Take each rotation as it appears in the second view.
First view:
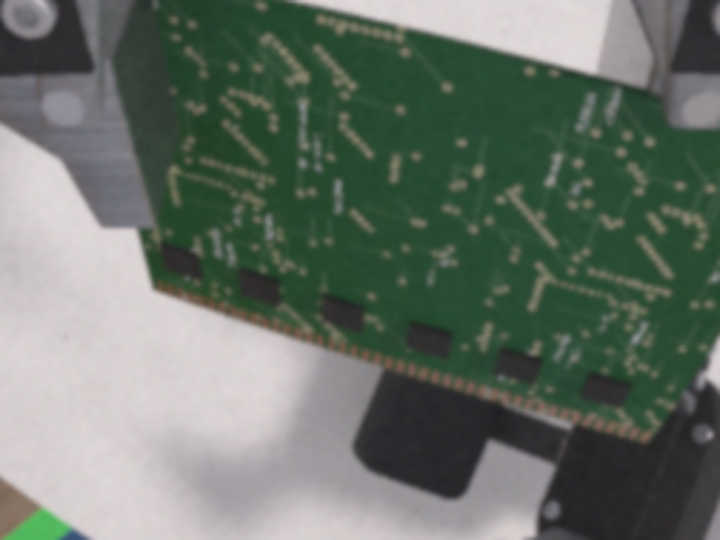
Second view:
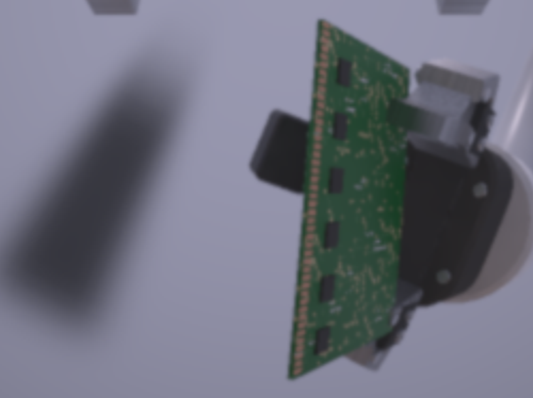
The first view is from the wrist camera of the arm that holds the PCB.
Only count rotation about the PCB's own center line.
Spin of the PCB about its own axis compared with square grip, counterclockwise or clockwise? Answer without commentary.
Counterclockwise
